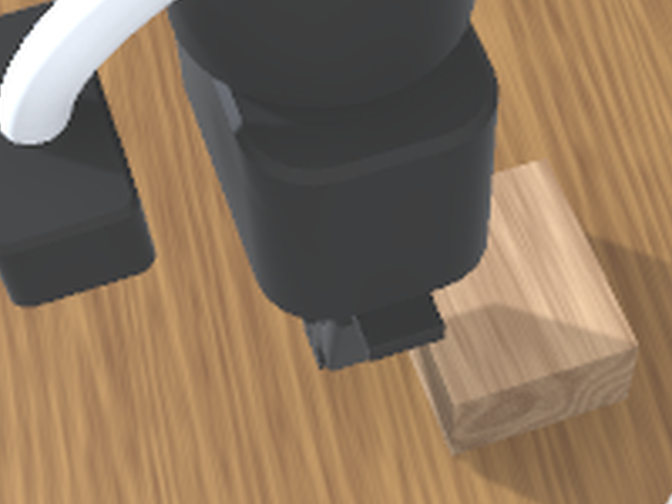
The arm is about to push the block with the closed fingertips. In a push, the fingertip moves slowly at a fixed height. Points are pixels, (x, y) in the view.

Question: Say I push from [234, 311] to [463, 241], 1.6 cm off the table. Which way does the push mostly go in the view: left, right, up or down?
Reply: right

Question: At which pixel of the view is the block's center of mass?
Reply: [499, 304]

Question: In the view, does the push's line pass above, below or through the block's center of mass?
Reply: Above it

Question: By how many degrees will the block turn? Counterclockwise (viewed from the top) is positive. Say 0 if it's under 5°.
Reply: -28
